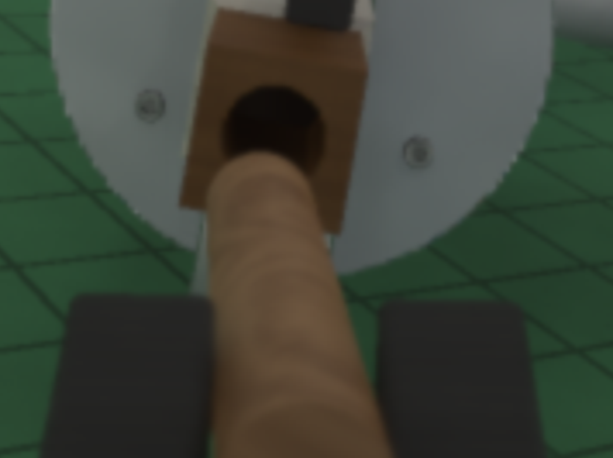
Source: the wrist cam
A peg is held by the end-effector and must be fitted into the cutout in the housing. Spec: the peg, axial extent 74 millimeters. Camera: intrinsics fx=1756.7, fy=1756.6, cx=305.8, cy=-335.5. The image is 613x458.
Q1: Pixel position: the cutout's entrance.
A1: [273, 139]
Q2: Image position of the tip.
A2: [259, 207]
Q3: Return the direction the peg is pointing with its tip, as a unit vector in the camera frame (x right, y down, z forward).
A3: [-0.06, 0.08, 0.99]
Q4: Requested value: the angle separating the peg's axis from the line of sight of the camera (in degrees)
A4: 13 degrees
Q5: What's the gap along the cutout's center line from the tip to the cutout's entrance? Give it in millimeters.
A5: Can't tell exactly when looking along the axis: about 11 to 33 mm. A look from the side would settle it.
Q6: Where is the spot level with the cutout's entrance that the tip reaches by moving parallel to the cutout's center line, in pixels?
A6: [264, 157]
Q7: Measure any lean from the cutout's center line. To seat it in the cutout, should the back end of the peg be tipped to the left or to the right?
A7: left
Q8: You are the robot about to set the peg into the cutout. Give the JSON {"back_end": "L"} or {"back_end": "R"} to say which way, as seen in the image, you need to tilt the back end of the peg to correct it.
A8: {"back_end": "L"}
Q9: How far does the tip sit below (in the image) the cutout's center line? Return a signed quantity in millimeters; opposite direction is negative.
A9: 2.1
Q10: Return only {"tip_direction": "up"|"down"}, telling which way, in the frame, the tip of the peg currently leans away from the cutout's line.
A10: {"tip_direction": "down"}
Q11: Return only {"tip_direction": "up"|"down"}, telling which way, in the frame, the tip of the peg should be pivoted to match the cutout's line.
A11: {"tip_direction": "up"}
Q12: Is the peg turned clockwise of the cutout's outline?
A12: Yes.
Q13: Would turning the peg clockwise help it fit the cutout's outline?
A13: No.
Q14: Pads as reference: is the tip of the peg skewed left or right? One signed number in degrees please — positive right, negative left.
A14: -4
